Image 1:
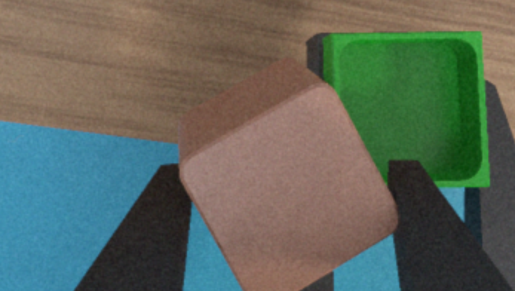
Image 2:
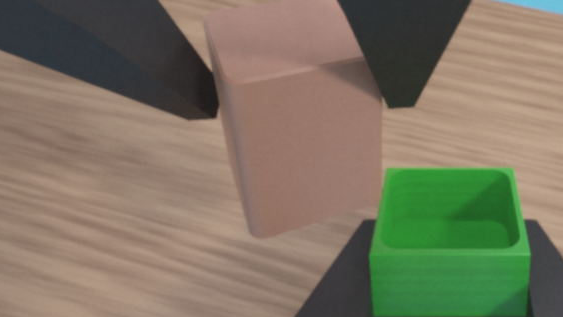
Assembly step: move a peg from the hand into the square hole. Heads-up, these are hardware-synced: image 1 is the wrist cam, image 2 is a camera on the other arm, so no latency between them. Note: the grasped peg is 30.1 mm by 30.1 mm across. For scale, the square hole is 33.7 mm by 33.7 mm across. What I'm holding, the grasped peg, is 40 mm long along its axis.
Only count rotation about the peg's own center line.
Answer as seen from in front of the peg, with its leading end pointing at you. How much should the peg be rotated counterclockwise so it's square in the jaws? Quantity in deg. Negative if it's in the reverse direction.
28
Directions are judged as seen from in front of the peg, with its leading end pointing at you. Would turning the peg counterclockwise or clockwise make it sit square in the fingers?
Counterclockwise
